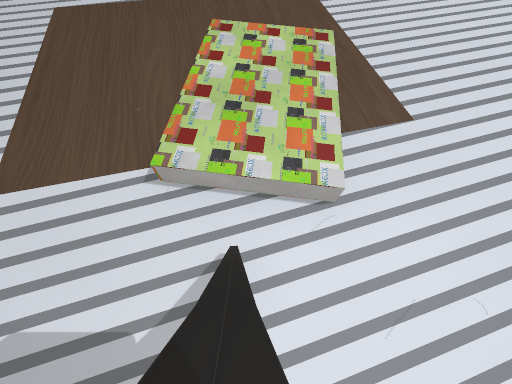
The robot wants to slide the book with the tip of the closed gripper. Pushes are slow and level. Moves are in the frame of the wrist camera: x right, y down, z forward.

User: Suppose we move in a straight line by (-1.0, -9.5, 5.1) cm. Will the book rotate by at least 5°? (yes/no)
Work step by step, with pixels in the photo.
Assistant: The push goes from (234, 251) to (228, 127).
In the photo, it goes mostly up.
The center of mass is at (261, 93).
The push's line passes left of the center of mass.
Pushing up, left of the center of mass, turns it clockwise.
Answer: yes

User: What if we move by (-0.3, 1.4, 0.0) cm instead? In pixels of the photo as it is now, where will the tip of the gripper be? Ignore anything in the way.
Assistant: (229, 272)
